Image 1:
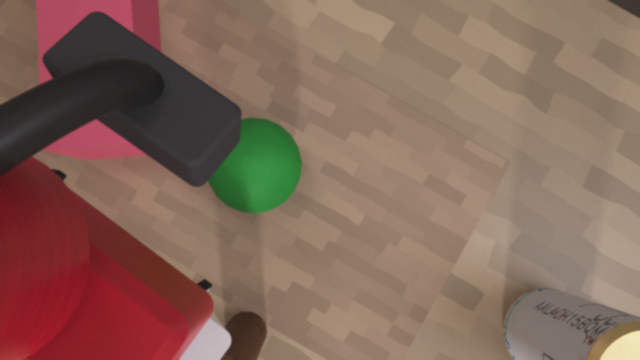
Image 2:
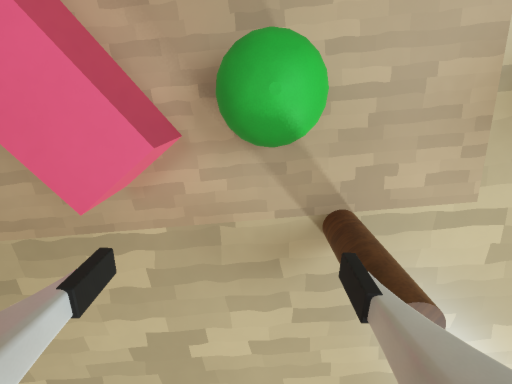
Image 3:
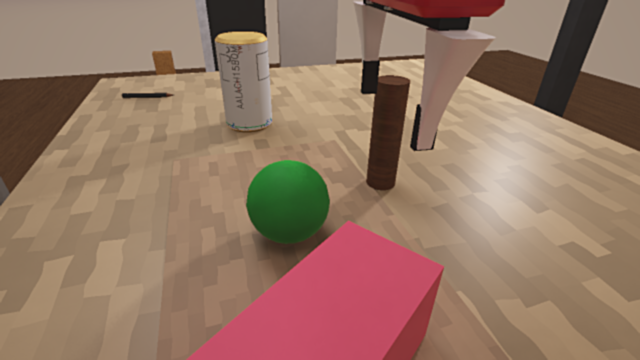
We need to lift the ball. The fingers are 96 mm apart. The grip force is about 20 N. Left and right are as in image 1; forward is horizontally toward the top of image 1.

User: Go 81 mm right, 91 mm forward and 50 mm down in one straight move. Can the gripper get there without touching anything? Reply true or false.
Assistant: true
